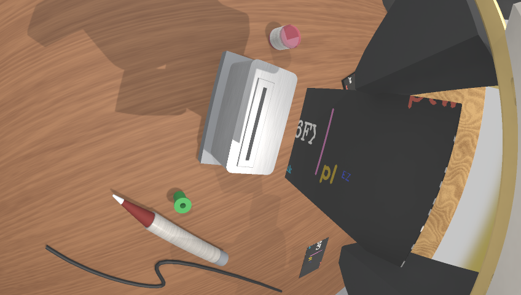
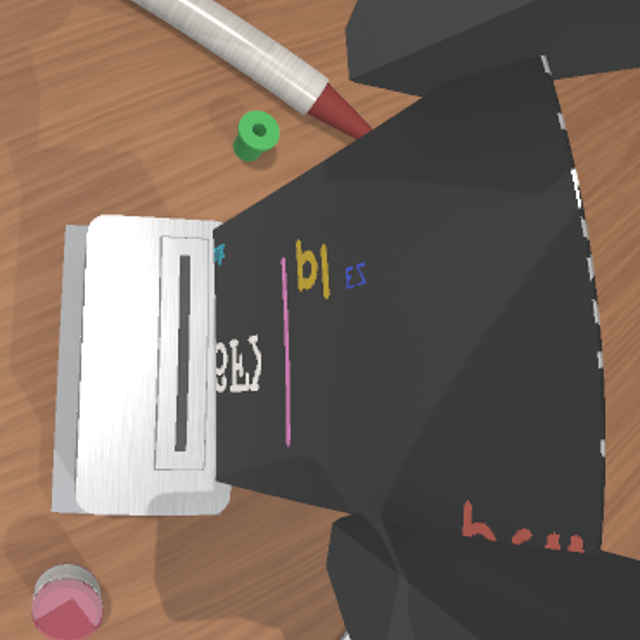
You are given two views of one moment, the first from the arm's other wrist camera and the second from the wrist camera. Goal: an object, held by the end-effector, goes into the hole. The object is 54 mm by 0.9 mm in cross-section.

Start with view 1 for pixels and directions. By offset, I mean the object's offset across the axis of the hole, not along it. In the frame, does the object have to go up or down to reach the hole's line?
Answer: It has to go down in the frame.

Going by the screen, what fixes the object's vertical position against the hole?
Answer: Bring it lower

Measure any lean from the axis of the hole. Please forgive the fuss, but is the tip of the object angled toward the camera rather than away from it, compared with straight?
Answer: No

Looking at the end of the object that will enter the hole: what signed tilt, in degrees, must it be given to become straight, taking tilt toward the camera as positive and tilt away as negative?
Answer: 11.8°

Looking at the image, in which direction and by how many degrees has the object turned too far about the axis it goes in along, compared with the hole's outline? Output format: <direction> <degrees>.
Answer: counterclockwise 1.6
